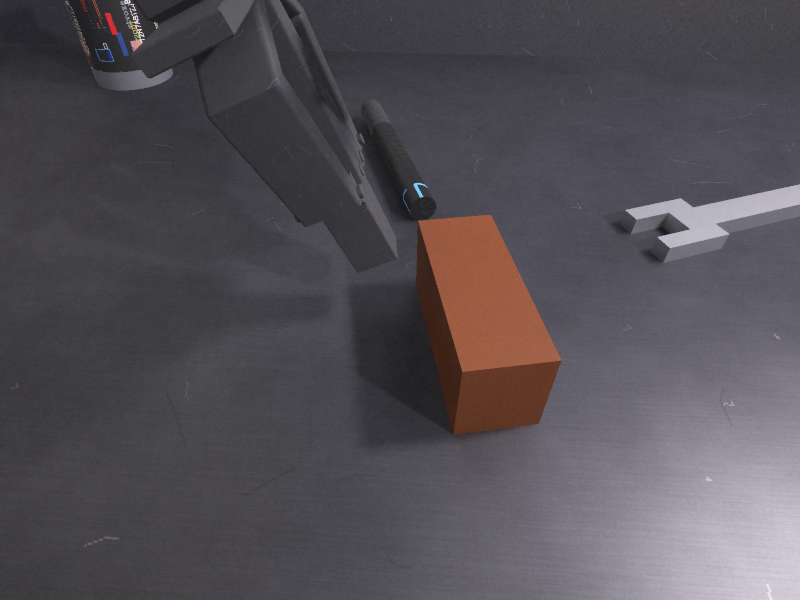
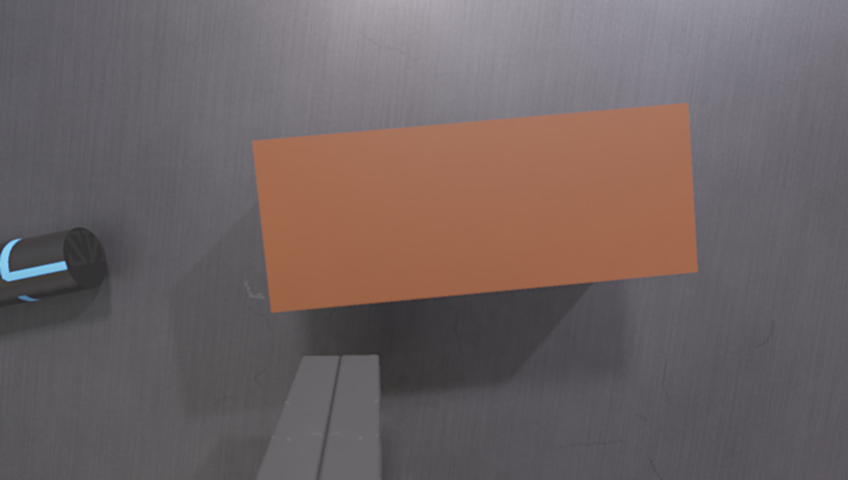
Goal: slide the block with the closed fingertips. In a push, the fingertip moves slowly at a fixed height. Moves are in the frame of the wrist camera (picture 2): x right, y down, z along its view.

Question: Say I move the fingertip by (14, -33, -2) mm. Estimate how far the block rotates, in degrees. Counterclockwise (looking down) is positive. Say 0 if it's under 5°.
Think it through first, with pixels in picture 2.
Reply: The push goes from (343, 390) to (406, 237).
In picture 2, it goes mostly up.
The center of mass is at (468, 207). Projected to the push's height, it's at (474, 207).
The push's line passes left of the center of mass.
Pushing up, left of the center of mass, turns it clockwise.
Answer: -17
